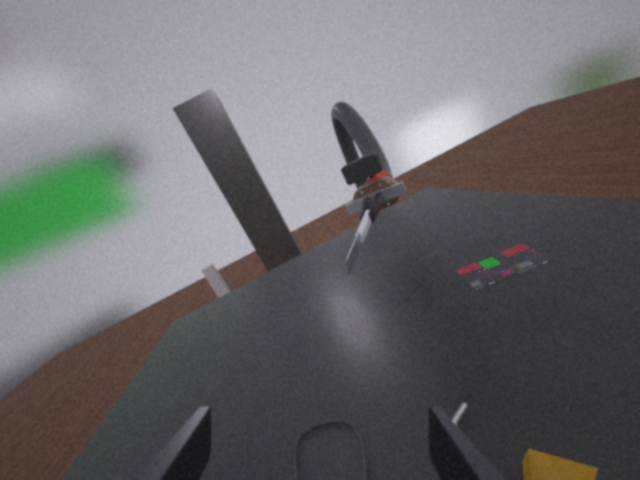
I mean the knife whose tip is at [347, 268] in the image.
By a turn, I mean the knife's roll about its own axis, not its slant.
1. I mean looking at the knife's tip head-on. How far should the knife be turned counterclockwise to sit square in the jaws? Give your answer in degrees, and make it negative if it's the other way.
14
